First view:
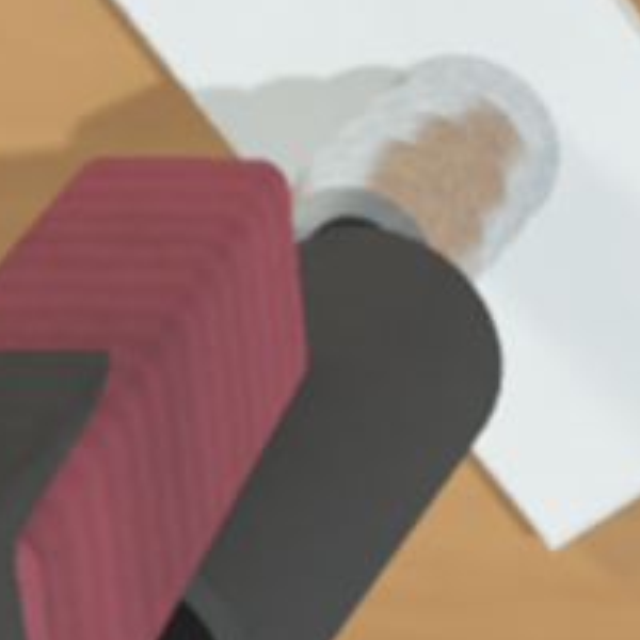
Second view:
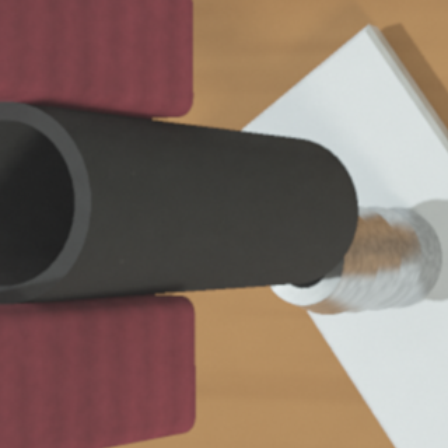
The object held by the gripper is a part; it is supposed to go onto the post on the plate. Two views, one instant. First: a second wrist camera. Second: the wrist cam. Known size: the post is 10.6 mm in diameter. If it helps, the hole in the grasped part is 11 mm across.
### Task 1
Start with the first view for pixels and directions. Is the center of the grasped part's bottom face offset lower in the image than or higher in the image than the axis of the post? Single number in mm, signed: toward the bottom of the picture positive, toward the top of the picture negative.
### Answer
4.5

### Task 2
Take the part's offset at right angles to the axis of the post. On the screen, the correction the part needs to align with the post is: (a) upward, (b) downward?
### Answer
(a) upward

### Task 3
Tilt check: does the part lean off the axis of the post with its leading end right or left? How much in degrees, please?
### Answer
Left, 0.7 degrees
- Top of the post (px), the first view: (355, 265)
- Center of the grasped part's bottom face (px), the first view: (376, 351)
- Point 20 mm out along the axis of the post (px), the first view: (215, 414)
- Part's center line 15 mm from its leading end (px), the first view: (281, 463)
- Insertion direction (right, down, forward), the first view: [0.13, -0.43, 0.89]
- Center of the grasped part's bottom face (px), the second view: (293, 211)
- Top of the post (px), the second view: (303, 259)
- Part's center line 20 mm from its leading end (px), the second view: (164, 207)
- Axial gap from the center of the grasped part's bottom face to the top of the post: 0.3 mm
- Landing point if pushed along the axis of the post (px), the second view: (295, 211)
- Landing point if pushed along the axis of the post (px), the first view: (377, 349)
